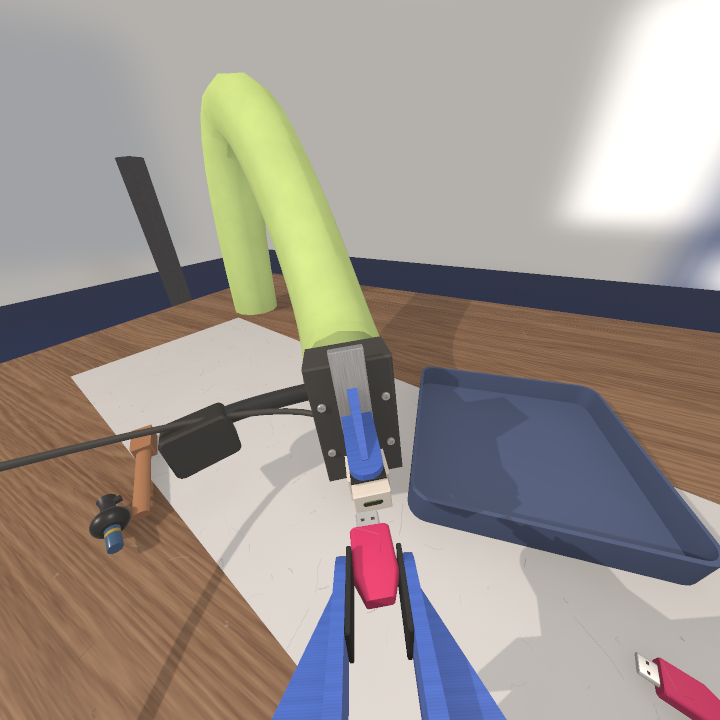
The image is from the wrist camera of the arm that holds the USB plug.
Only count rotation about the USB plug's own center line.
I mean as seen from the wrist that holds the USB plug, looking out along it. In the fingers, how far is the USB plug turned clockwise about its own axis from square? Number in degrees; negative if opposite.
0.0

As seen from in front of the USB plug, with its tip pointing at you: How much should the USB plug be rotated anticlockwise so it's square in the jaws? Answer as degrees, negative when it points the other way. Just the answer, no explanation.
0.0
